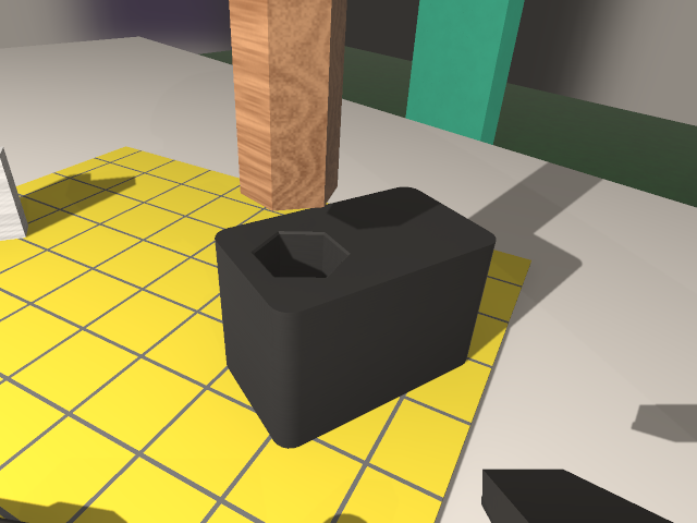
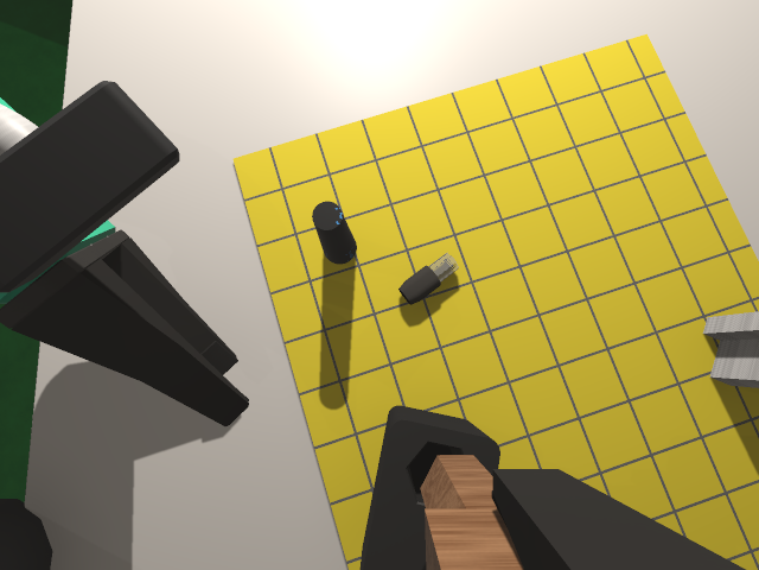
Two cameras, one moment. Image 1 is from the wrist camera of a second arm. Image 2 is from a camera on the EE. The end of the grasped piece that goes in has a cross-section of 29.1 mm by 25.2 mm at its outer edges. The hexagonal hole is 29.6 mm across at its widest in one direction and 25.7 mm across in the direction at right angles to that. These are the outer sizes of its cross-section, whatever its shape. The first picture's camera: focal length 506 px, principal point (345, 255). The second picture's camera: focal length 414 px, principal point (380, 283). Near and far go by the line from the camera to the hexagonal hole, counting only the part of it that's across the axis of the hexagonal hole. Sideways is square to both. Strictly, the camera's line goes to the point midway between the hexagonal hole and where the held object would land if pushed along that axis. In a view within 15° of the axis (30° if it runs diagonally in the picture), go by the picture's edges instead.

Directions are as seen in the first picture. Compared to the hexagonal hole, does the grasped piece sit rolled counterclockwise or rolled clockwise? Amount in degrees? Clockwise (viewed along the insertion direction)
12° counterclockwise

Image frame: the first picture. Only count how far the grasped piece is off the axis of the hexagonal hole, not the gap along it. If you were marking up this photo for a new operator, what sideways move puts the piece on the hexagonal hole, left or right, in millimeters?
Right, 3.4 mm

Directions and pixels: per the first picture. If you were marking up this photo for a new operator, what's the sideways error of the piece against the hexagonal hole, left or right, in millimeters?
Left, 3.4 mm

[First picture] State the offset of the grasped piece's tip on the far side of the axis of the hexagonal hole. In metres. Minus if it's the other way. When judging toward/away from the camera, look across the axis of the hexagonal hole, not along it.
0.0025
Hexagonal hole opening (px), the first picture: (301, 252)
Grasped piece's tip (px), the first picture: (290, 189)
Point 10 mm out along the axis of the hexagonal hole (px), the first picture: (301, 224)
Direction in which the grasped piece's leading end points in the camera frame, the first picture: [-0.06, 0.85, 0.53]
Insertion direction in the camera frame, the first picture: [-0.06, 0.85, 0.53]
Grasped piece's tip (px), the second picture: (456, 488)
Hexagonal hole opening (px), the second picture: (439, 475)
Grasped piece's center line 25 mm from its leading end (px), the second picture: (469, 511)
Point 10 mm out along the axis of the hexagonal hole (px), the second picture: (442, 482)
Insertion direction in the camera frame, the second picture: [0.00, 0.17, 0.99]
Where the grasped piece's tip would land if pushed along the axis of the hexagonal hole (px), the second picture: (448, 473)
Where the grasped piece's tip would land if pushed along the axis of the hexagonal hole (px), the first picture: (290, 248)
